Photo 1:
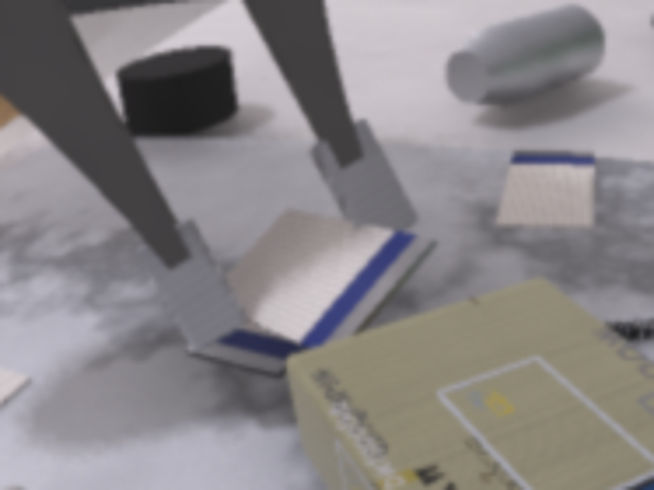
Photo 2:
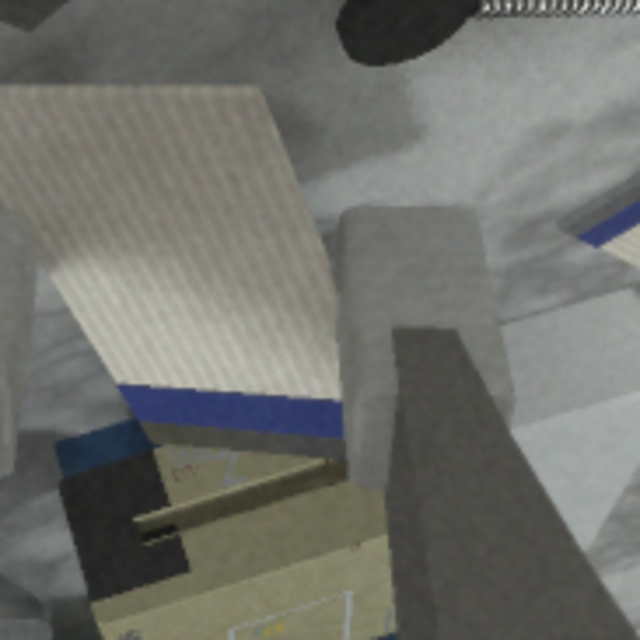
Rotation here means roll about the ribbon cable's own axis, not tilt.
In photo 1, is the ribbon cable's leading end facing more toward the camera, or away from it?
Toward
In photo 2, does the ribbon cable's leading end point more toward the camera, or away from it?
Away
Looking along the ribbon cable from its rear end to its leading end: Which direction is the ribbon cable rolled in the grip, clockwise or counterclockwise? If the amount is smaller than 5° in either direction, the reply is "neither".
Clockwise
